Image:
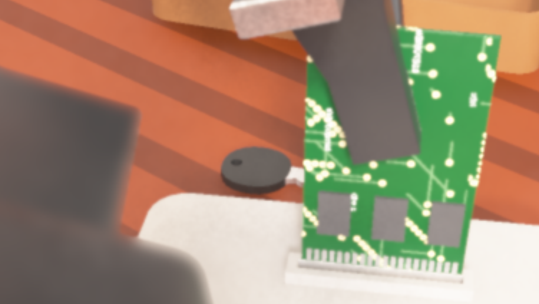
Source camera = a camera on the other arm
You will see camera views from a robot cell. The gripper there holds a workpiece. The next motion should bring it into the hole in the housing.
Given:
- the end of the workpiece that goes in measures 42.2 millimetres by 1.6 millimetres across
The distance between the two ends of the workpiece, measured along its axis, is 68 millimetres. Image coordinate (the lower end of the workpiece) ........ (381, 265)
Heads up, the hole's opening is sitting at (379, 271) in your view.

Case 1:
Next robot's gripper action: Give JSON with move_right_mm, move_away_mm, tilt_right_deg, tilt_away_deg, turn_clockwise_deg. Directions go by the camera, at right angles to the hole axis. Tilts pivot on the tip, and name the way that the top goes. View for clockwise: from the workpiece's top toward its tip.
{"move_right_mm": -0.3, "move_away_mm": -0.3, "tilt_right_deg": 0, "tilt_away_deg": 0, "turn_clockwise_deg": 0}
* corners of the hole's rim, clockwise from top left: (298, 259), (462, 275), (462, 283), (297, 266)
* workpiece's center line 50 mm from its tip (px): (397, 99)
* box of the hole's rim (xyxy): [297, 259, 462, 283]
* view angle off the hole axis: 50.0°
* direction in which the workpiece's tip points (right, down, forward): [-0.03, 0.77, 0.64]
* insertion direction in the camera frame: [-0.03, 0.77, 0.64]
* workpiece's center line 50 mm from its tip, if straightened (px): (397, 99)
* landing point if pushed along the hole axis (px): (380, 270)
